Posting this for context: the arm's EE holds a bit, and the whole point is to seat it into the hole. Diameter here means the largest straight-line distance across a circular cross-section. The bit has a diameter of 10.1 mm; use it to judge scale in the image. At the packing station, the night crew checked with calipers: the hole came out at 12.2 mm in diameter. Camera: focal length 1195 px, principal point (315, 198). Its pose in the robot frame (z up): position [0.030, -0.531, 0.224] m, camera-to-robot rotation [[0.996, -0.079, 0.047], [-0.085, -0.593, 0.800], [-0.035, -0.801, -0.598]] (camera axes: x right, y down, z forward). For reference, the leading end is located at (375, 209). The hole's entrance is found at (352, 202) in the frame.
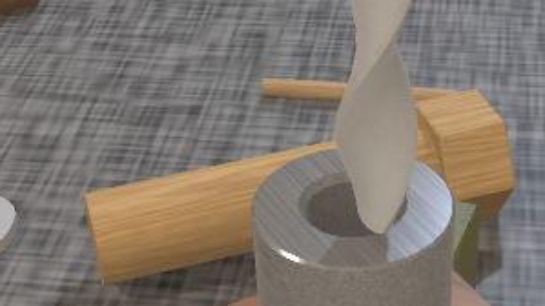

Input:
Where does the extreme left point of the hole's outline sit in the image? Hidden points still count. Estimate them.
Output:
(306, 203)
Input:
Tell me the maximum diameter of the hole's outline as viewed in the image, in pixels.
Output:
93
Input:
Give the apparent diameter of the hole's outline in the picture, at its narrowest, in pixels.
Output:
56
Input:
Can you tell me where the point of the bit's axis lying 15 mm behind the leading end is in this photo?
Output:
(375, 107)
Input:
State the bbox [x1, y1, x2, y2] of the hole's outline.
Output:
[306, 175, 399, 231]
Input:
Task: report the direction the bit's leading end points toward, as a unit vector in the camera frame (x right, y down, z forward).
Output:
[0.03, 0.81, 0.59]
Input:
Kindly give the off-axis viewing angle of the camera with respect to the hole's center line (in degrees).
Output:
53
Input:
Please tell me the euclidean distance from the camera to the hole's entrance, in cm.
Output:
15.5 cm
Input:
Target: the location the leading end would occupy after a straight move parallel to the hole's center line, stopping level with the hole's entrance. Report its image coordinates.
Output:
(375, 223)
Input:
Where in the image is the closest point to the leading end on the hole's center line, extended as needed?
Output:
(352, 188)
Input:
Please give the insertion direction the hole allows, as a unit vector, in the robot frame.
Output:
[0.00, 0.00, -1.00]
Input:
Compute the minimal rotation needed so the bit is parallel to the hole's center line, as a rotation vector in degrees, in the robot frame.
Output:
[0, 0, 0]
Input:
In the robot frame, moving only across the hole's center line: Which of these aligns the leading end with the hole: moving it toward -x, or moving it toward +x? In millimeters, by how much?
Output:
2.4 mm -x
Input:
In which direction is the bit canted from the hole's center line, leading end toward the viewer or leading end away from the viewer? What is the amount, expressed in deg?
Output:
0°
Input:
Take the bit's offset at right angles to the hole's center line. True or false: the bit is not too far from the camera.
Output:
True
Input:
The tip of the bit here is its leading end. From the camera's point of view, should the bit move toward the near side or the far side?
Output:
Toward the far side.
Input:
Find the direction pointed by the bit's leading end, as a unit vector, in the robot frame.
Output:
[-0.01, -0.01, -1.00]
